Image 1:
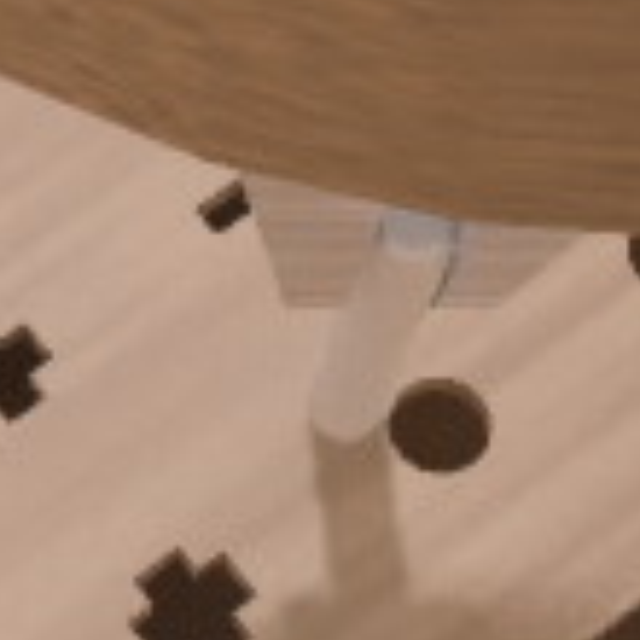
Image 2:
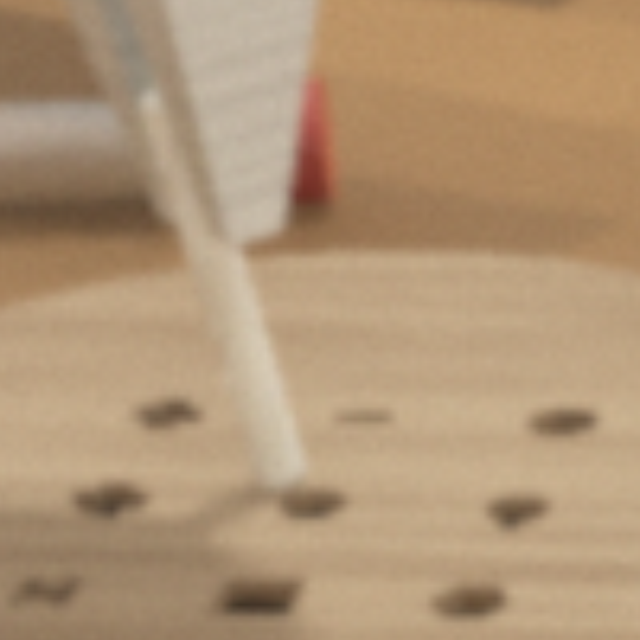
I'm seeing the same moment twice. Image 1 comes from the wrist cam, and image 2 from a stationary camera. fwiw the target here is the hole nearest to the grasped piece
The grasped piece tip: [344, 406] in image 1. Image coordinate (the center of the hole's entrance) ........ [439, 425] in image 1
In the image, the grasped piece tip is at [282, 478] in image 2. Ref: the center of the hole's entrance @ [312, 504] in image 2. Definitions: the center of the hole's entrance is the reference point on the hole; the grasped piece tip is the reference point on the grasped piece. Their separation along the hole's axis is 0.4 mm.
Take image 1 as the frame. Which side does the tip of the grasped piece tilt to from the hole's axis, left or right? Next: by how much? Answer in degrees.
Left, 3°
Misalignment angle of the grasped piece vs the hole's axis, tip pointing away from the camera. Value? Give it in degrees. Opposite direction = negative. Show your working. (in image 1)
If it were straight, the grasped piece would be seen about 24° from end-on
It's seen about 14° from end-on
Its back end leans 24 - 14 = 10° toward the camera, so its tip points away from the camera
So: +10
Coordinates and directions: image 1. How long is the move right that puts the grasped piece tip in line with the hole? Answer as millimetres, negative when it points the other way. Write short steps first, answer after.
Tip at [344, 406], hole at [439, 425]
Gap along the axis ≈ 0.4 mm
Pushed straight in, it lands at [344, 409]
Its miss has a component of 96.9 px left
Scale that way ≈ 17.11 px/mm
Offset = 96.9 / 17.11 = 5.7 mm
So: +5.7
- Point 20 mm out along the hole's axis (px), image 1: [482, 274]
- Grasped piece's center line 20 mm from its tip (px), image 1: [377, 318]
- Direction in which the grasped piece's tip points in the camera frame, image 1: [0.00, 0.15, 0.99]
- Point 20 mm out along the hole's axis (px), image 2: [285, 291]
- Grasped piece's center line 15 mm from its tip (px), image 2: [237, 332]
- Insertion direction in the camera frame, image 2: [0.02, 0.85, 0.52]
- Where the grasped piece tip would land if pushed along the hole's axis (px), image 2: [282, 483]
